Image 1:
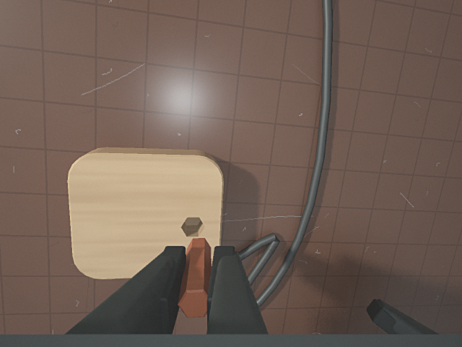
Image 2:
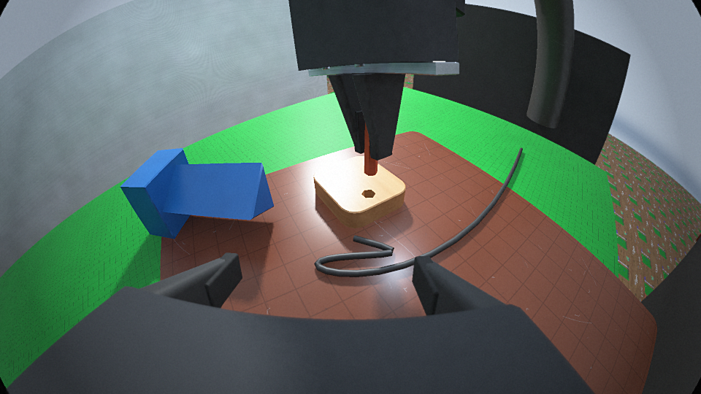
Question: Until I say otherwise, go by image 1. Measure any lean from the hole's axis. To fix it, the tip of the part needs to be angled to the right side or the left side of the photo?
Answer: It needs to be angled to the left side.
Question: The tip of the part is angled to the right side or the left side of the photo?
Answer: It is angled to the right side.
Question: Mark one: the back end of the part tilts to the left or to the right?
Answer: left
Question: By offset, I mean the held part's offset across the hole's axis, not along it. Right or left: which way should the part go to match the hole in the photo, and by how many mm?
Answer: Left, 1.8 mm
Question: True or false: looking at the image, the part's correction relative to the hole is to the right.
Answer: False
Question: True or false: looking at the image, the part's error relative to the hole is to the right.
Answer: True
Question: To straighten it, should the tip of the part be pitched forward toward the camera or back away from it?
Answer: The tip should be pitched forward toward the camera.
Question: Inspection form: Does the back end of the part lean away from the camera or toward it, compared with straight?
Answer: The back end leans 4° toward the camera.
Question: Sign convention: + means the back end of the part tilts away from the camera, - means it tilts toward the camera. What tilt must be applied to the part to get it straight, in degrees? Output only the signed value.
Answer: +4
